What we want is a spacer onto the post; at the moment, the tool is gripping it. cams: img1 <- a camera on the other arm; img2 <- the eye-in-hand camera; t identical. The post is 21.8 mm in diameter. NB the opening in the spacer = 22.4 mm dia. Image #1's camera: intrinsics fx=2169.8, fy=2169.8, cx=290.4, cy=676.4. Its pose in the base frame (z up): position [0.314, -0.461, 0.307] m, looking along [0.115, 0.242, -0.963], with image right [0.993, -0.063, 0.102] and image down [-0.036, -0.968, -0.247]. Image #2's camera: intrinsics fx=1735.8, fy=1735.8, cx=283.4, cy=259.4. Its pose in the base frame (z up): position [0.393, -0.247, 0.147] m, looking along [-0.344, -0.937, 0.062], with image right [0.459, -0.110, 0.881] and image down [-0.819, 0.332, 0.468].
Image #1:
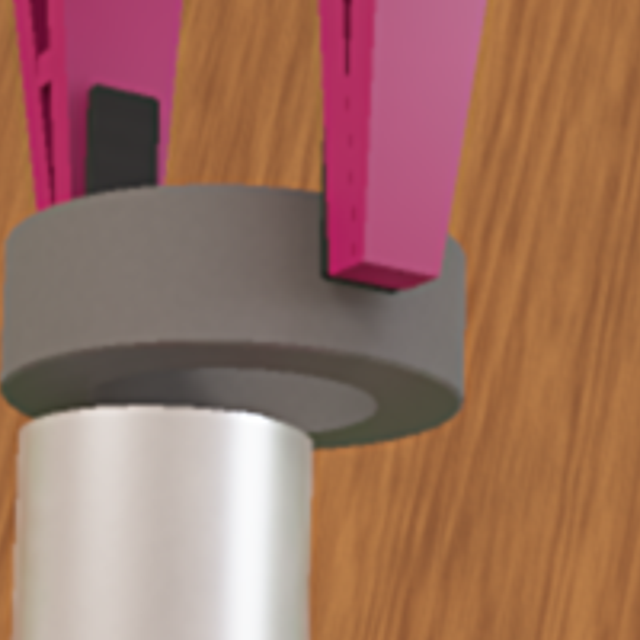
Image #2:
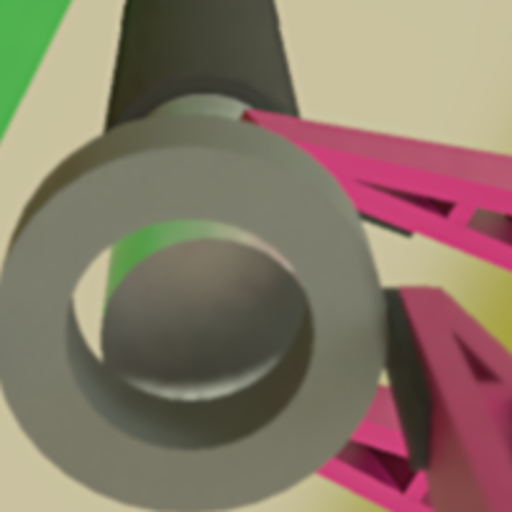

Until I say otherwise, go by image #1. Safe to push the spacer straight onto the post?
No. Shift the spacer 5 mm left and 5 mm to the near side. Then guide it straight on.
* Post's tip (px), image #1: (166,440)
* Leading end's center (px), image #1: (232,404)
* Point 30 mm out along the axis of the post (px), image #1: (177,51)
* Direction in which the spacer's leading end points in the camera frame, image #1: [-0.02, 0.99, -0.11]
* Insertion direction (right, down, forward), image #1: [-0.02, 0.99, -0.11]
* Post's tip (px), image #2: (209,341)
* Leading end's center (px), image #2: (190,292)
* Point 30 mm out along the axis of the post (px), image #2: (213,479)
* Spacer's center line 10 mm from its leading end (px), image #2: (190,332)
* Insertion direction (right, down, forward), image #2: [-0.05, -0.34, 0.94]
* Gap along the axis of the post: 4 mm
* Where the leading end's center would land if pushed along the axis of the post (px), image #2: (190,277)
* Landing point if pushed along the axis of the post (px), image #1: (230,456)
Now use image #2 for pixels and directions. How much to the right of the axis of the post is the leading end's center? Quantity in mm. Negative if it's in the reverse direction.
-2
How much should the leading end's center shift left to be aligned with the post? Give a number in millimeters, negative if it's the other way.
-2
